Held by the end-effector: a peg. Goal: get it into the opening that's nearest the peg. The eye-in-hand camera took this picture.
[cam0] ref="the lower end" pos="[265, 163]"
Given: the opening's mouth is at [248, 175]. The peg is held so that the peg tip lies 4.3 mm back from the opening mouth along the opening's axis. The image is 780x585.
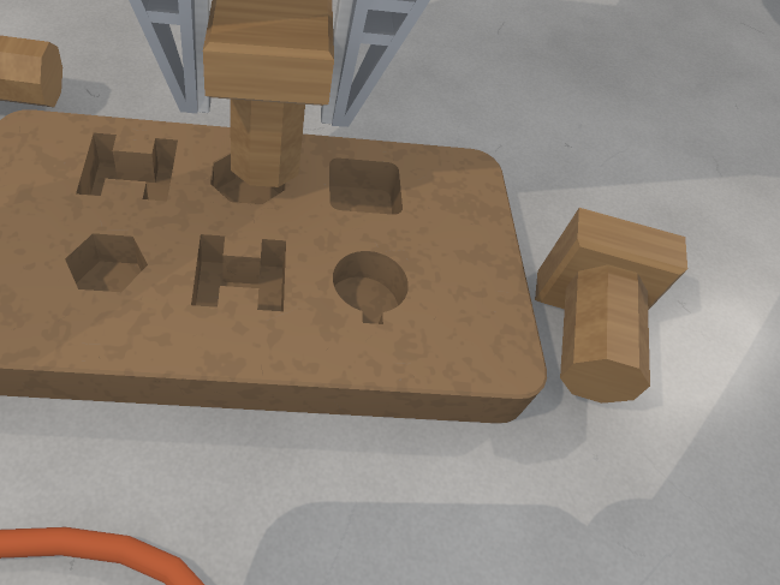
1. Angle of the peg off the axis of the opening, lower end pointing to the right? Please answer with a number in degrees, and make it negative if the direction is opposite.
1
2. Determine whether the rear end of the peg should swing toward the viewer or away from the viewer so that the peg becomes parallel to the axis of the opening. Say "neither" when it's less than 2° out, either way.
Toward
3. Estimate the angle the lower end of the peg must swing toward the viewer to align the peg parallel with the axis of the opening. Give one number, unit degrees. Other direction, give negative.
-3
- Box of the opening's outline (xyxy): [211, 150, 284, 203]
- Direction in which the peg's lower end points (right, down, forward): [-0.08, 0.61, 0.79]
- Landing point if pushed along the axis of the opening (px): [264, 178]
